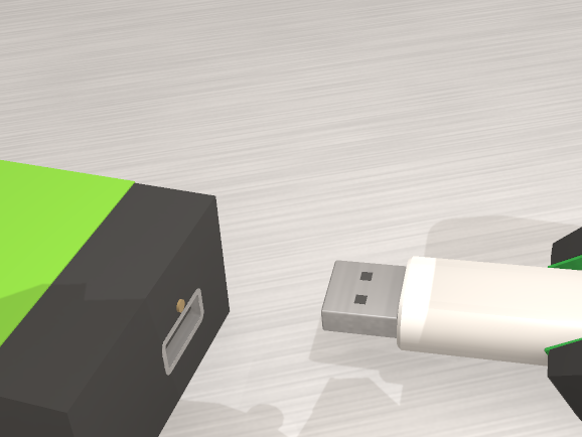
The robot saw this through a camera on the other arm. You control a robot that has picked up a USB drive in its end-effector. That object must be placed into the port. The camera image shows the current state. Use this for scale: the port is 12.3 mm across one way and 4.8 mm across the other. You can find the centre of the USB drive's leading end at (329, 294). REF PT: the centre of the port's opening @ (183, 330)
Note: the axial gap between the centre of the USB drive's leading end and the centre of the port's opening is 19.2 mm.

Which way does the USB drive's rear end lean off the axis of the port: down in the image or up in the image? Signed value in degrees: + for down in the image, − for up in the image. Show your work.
Leading end at (329, 294)
30 mm back along its center line: (521, 313)
If it were straight, that would be at (519, 329)
The difference has a component of 17.1 px up in the image
At about 6.58 px/mm, that's 17.1 / 6.58 = 2.6 mm
Its rear end leans asin(2.6 / 30) = 5° that way, so its leading end points down in the image
Answer: -5
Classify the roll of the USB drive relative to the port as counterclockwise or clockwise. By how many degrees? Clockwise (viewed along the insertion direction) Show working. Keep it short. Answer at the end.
Across its leading end, its midline runs from (321, 321) to (336, 269)
Matched to the port, that would run from (321, 319) to (336, 270)
So it's rolled about 4° counterclockwise
Answer: counterclockwise, 4°
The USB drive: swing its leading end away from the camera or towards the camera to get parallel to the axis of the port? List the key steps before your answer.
If it were straight, the USB drive would be seen about 77° from end-on
It's seen about 79° from end-on
Its rear end leans 79 - 77 = 2° away from the camera, so its leading end points towards the camera
Answer: away
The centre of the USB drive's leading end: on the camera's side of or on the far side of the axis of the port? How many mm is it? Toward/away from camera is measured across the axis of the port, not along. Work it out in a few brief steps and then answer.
Leading end at (329, 294), port at (183, 330)
Gap along the axis ≈ 19.2 mm
Pushed straight in, it lands at (218, 273)
Its miss has a component of 22.8 px away from the camera
Scale that way ≈ 2.26 px/mm
Offset = 22.8 / 2.26 = 10.1 mm
Answer: far side, 10.1 mm
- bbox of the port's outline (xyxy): [164, 293, 201, 369]
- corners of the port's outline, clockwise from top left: (197, 293), (201, 316), (169, 369), (164, 346)
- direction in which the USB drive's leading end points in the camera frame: [-0.97, -0.08, 0.23]
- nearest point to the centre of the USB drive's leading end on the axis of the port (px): (301, 355)
